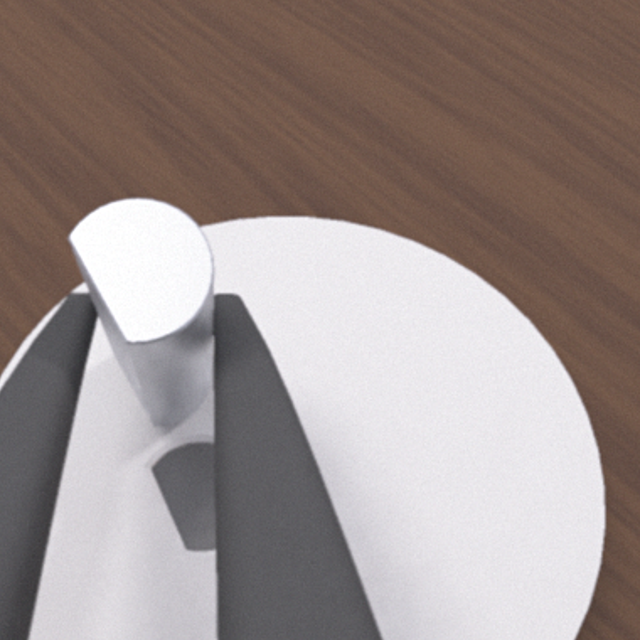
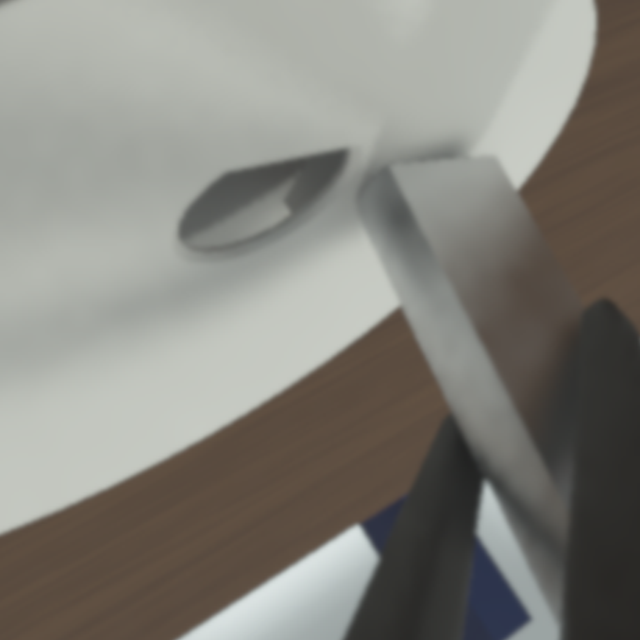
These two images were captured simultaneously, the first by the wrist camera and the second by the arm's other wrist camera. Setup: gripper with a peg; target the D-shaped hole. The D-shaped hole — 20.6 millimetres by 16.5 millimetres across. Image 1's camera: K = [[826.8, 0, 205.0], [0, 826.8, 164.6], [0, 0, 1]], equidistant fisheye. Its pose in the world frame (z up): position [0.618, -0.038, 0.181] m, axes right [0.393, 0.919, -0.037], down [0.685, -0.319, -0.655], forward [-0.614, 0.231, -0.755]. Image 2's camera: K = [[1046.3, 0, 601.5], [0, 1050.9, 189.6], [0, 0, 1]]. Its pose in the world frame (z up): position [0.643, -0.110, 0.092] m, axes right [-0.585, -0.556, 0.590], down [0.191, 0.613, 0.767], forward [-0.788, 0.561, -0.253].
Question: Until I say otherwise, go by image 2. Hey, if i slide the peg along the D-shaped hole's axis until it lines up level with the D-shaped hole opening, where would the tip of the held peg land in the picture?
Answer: (417, 171)

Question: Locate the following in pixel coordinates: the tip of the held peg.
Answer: (428, 185)

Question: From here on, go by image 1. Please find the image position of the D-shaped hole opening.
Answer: (200, 493)

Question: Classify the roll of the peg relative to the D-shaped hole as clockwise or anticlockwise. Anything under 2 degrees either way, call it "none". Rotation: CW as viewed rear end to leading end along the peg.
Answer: Anticlockwise

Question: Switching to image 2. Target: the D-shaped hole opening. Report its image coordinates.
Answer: (271, 198)

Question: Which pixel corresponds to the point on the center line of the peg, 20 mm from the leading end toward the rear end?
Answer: (496, 313)

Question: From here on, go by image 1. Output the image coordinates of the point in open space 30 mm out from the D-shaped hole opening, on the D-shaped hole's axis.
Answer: (191, 428)

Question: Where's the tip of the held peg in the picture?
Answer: (159, 375)

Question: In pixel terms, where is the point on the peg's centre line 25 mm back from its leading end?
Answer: (150, 337)

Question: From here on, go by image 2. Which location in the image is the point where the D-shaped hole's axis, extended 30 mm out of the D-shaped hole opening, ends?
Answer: (420, 425)

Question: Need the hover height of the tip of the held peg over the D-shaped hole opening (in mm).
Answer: 2

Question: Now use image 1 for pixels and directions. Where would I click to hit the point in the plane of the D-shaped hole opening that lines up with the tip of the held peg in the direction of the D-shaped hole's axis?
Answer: (160, 381)

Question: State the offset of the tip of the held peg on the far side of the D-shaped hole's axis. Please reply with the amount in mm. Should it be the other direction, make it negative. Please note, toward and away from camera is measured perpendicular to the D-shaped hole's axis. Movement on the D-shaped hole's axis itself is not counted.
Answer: 23

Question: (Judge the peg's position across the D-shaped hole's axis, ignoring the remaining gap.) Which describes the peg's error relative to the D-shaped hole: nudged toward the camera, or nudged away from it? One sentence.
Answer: It's nudged away from the camera.

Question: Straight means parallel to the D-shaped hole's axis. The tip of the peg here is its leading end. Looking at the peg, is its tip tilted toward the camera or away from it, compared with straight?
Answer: away
